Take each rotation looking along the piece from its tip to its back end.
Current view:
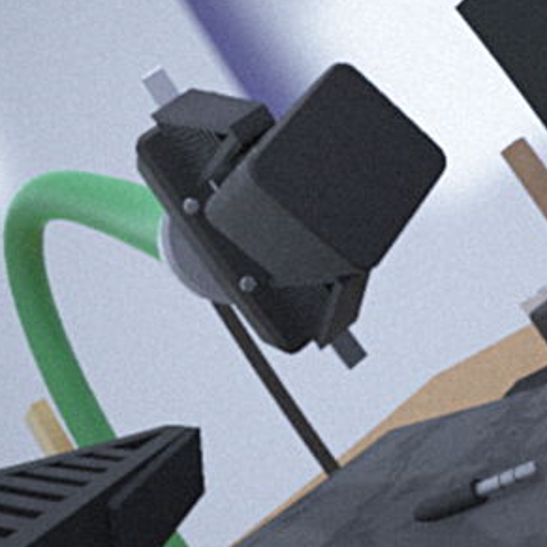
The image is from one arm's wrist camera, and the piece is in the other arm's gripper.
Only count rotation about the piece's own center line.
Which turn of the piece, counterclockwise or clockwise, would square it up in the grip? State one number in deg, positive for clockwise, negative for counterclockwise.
14
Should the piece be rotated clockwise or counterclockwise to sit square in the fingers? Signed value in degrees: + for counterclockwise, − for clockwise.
-14
